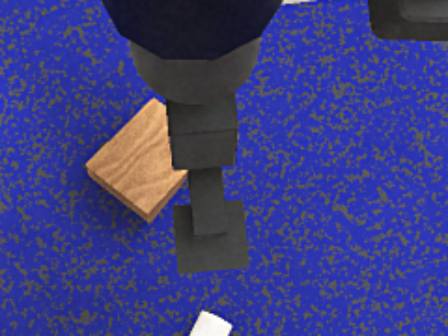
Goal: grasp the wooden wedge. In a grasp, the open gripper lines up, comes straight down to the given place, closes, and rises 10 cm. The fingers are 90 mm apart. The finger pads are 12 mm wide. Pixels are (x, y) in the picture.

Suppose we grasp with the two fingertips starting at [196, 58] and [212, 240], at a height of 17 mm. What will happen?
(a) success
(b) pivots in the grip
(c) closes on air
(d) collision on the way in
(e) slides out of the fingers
c
